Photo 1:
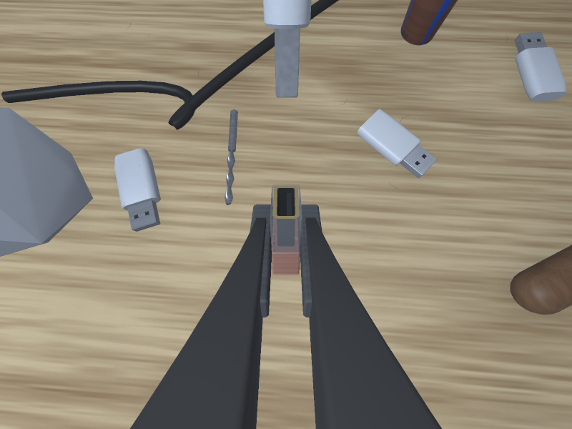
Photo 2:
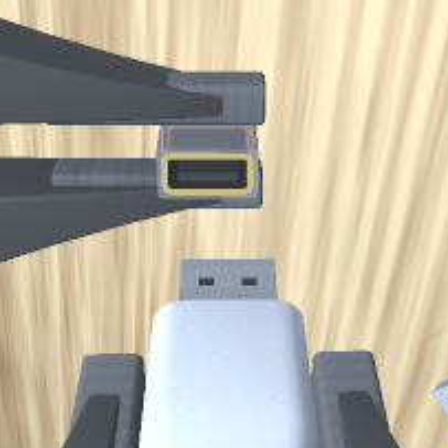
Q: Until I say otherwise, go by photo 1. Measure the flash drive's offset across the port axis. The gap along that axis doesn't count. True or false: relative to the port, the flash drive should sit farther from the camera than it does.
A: False
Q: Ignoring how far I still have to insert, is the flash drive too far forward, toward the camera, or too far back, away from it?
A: It's too far back.
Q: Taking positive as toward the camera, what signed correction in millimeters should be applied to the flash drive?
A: +3.0 mm
